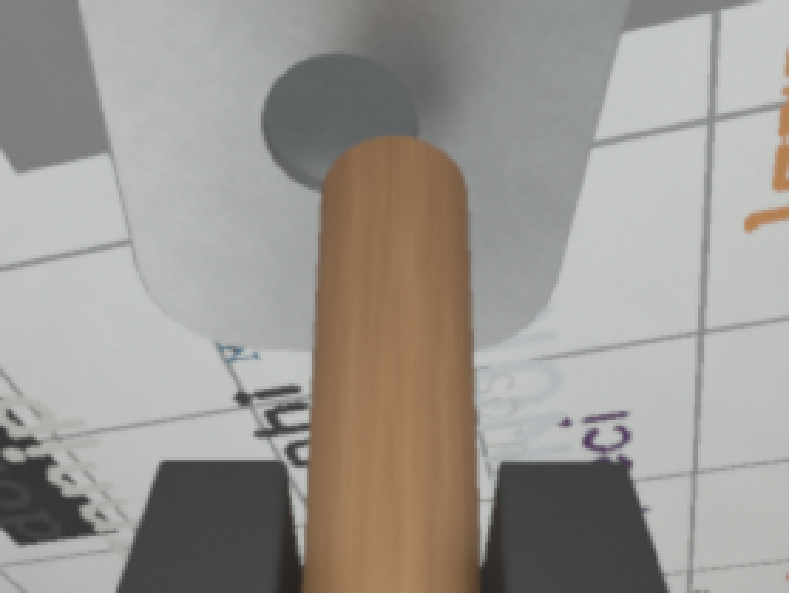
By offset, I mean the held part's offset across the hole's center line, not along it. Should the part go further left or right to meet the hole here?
left
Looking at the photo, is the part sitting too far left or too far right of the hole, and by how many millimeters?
Too far right, 4.5 mm
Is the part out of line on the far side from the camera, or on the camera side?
On the far side from the camera, 1.0 mm.
